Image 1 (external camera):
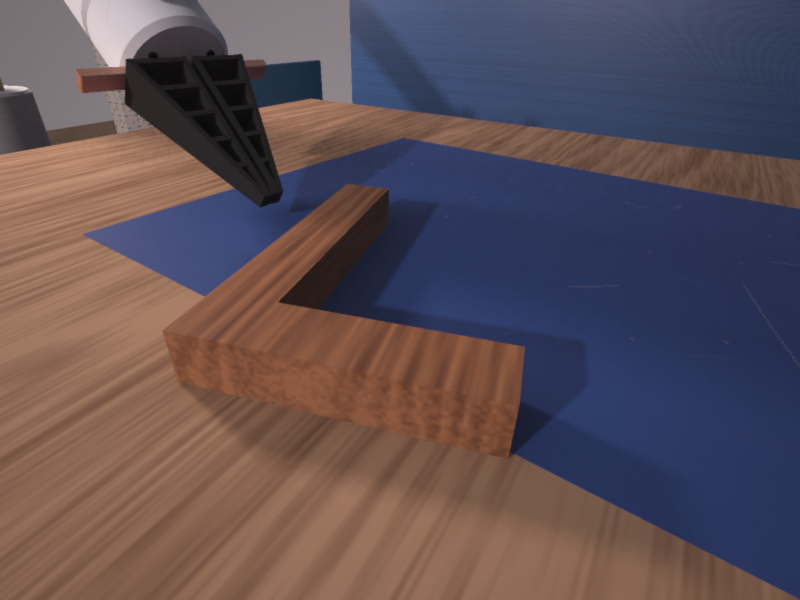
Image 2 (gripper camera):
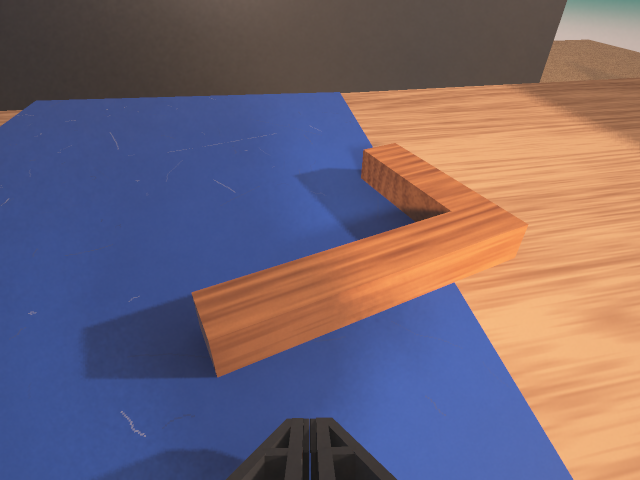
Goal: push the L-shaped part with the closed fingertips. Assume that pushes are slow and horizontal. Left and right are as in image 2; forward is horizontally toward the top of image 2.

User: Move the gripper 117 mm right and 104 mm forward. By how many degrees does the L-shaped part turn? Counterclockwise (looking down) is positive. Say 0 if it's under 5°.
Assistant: 0

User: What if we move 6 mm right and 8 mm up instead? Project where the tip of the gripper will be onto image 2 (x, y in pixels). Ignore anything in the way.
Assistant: (330, 421)

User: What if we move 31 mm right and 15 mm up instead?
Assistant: (429, 406)
